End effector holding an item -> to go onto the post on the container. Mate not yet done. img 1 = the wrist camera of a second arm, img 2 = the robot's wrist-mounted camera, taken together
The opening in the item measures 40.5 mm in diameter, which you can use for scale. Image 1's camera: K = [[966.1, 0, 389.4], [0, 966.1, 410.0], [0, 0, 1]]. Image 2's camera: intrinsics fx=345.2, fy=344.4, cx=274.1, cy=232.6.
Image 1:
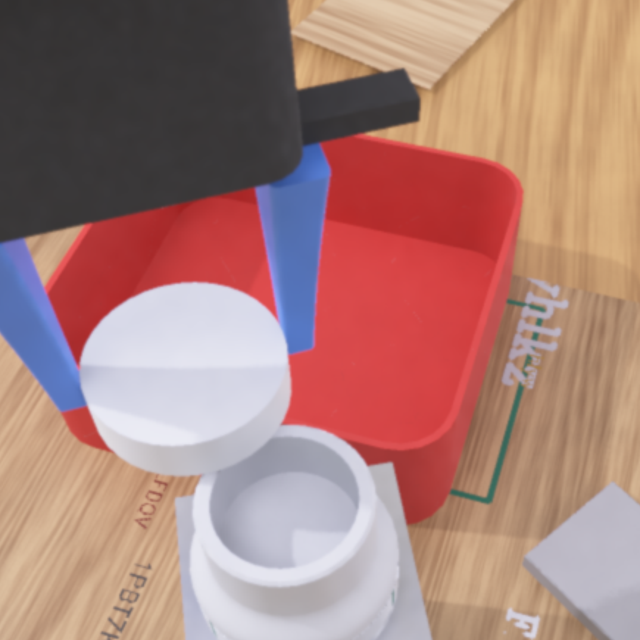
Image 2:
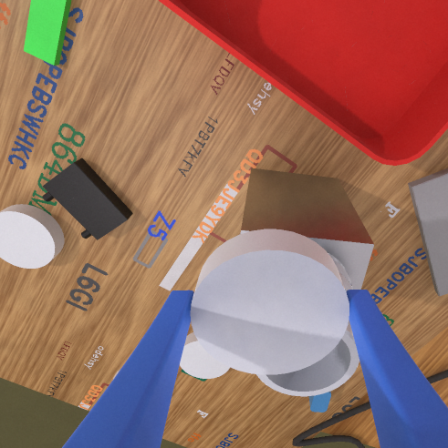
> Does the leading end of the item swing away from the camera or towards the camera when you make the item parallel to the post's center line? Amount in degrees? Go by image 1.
away, 1 degree
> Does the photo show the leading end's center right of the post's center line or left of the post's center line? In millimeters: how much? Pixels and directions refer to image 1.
left, 13.8 mm
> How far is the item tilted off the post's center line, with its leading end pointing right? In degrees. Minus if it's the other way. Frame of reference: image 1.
-1
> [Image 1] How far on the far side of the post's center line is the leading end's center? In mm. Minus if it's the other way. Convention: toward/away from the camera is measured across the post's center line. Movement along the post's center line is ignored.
32.3
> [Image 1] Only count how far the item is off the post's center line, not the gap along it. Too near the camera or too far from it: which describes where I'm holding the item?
Too far from it.
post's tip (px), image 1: [284, 499]
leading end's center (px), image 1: [192, 392]
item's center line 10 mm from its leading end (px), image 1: [186, 366]
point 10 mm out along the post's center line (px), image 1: [280, 476]
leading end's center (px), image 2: [269, 292]
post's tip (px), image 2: [306, 361]
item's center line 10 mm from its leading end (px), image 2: [270, 313]
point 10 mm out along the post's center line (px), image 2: [308, 385]
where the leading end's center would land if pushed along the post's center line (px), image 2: [269, 289]
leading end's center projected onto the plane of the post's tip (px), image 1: [194, 396]
